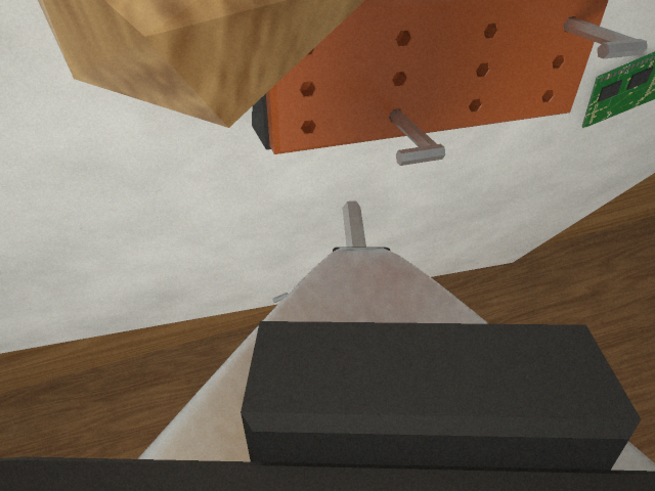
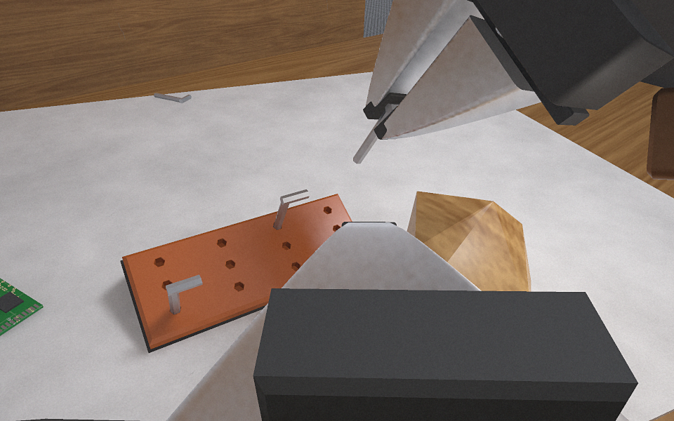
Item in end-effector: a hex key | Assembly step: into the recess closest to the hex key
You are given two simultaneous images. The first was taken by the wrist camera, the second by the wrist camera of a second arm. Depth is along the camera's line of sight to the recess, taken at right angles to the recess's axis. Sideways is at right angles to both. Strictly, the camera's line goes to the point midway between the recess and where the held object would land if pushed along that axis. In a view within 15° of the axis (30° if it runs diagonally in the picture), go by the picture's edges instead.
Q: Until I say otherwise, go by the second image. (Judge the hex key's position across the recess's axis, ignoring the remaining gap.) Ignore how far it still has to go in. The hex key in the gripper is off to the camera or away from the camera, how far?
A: Away from the camera, 2.1 mm.

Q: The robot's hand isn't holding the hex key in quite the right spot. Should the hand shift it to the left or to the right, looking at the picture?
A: It should shift it to the left.

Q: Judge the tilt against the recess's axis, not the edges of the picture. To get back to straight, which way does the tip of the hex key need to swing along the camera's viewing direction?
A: Away from the camera

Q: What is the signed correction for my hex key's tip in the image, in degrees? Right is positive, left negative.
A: 5.6°

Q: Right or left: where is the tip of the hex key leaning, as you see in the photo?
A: left
